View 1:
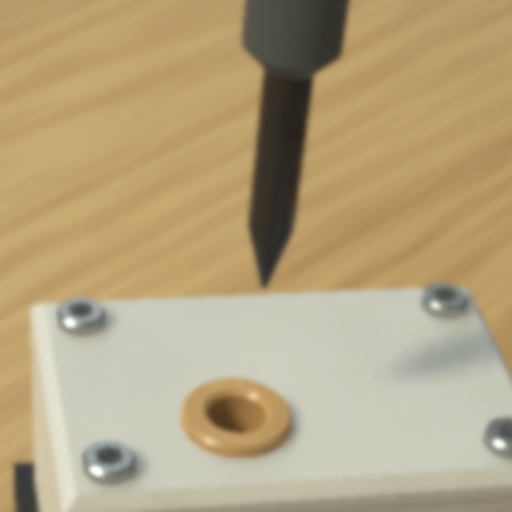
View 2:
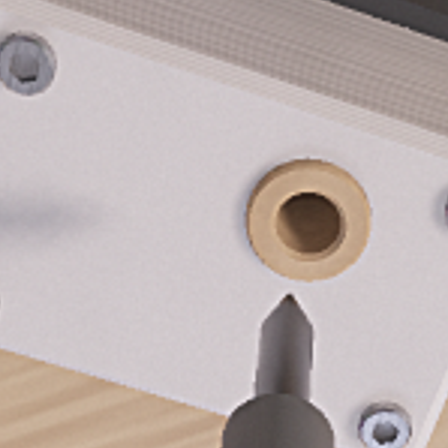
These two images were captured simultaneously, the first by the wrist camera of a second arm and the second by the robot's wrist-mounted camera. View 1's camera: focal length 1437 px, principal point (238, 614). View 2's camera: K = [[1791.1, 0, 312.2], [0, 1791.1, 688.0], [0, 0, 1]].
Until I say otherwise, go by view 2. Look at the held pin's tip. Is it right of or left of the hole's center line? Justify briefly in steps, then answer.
Tip at (289, 296), hole at (308, 225)
Gap along the axis ≈ 16.6 mm
Pushed straight in, it lands at (295, 220)
Its miss has a component of 12.9 px left
Scale that way ≈ 10.02 px/mm
Offset = 12.9 / 10.02 = 1.3 mm
Answer: left

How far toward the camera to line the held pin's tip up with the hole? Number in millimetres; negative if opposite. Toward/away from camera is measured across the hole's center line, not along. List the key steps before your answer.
View 2: tip at (289, 296), hole at (308, 225)
View 1: tip at (264, 286), hole at (237, 410)
Let g be the gap along the axis, d the offset away from view 2's camera, and s the offset to the right in view 2
s ≈ -1.3 mm
In view 2 it looks 6.4 mm out along the axis: 0.41 g + 0.91 d + 0.01 s = 6.4
In view 1 it looks 13.0 mm out along the axis: 0.78 g + 0.55 d - 0.31 s = 13.0
Solving: g = 16.4 mm, d = -0.3 mm
Answer: -0.3

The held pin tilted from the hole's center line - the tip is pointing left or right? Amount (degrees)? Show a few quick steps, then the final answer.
Tip at (289, 296)
20 mm back along its center line: (281, 406)
If it were straight, that would be at (281, 405)
The difference has a component of 0.2 px left
At about 11.92 px/mm, that's 0.2 / 11.92 = 0.0 mm
Its rear end leans asin(0.0 / 20) = 0° that way
Answer: 0°
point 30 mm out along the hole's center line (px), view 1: (263, 169)
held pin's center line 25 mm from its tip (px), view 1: (290, 55)
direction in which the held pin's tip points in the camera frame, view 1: [-0.08, 0.68, 0.73]
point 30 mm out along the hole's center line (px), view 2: (299, 372)
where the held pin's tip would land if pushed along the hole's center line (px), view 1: (249, 410)
